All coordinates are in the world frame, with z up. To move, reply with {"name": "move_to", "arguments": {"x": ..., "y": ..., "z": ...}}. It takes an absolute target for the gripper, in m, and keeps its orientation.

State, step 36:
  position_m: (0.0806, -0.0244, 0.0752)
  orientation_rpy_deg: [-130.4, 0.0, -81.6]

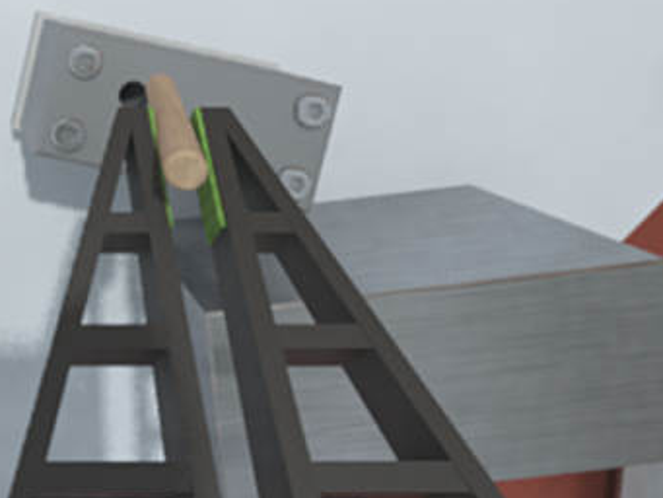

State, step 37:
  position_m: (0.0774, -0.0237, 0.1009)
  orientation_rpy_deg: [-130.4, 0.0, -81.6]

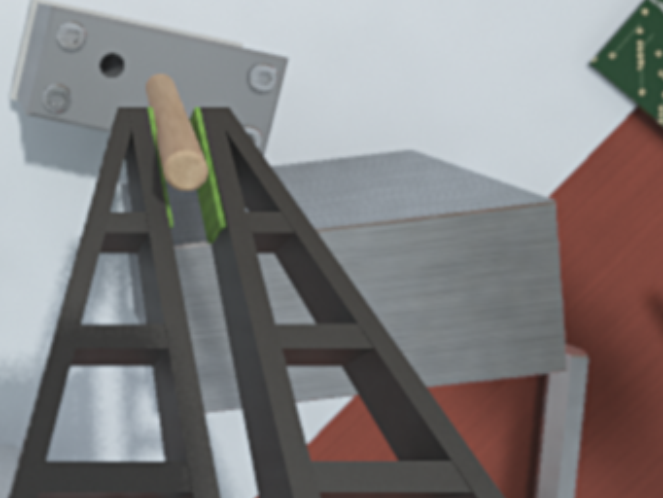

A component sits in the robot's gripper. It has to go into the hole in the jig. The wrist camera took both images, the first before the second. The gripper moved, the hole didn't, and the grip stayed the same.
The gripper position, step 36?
(0.0806, -0.0244, 0.0752)

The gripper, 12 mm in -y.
{"name": "move_to", "arguments": {"x": 0.0774, "y": -0.0357, "z": 0.1009}}
